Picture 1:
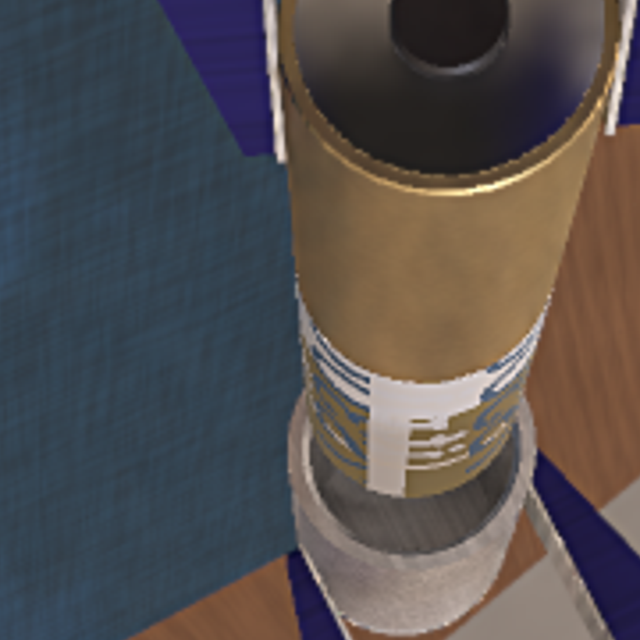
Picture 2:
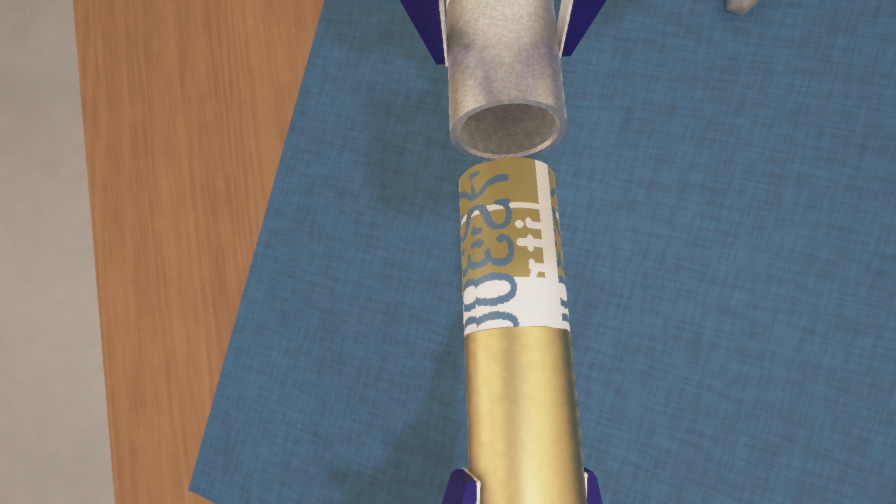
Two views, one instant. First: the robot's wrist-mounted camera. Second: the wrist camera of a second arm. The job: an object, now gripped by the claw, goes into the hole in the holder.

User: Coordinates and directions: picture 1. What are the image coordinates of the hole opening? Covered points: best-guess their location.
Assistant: (411, 448)
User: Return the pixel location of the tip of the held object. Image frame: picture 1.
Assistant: (411, 394)
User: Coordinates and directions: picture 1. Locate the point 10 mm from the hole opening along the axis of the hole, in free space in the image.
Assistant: (414, 418)
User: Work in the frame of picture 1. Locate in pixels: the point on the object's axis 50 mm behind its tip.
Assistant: (434, 170)
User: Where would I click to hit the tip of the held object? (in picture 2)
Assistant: (506, 179)
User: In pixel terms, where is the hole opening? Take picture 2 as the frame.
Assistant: (508, 133)
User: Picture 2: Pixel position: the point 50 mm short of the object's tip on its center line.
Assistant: (522, 416)
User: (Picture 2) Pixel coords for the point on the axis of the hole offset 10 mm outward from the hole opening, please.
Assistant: (510, 174)
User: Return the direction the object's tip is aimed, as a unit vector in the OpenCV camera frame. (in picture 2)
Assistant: [-0.02, -0.95, 0.31]
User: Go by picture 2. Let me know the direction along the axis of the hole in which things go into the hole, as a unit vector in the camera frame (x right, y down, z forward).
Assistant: [-0.02, -0.95, 0.31]
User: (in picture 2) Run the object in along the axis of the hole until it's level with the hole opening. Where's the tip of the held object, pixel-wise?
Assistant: (503, 139)
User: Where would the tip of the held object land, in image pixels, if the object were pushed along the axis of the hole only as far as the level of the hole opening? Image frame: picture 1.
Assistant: (408, 424)
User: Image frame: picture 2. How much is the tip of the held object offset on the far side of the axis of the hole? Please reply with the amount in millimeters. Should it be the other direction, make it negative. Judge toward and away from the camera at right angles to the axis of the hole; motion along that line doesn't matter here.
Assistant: 2.2
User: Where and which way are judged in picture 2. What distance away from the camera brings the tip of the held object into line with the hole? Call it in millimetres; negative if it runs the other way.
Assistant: -2.2
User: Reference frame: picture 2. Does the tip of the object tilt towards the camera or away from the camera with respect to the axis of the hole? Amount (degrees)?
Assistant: 0°
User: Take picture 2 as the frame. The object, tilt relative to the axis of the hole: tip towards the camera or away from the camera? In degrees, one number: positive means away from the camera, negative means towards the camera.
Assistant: 0
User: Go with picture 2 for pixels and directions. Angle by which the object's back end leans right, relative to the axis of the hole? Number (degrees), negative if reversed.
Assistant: 0
